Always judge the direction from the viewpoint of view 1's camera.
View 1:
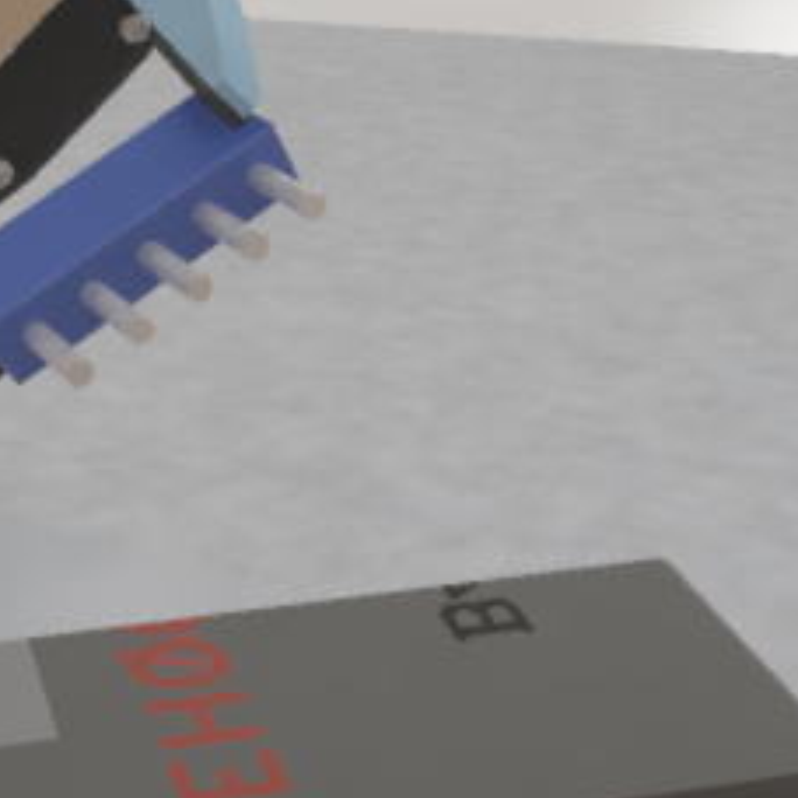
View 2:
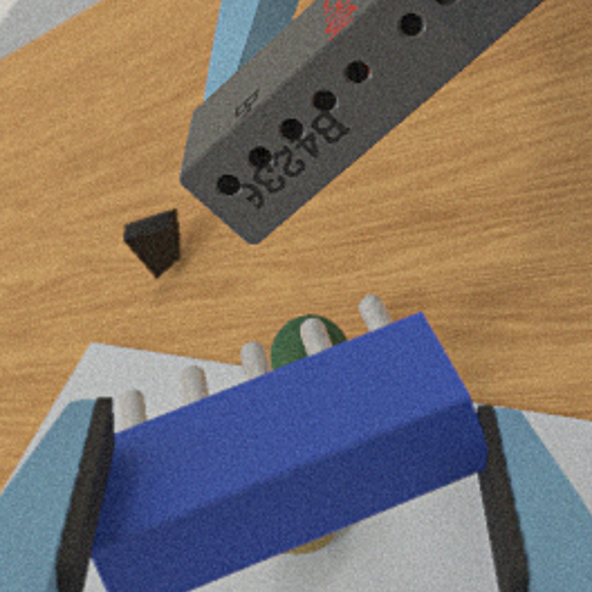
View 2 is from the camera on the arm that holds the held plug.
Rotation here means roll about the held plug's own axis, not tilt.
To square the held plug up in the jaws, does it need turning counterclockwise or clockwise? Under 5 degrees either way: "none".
Counterclockwise
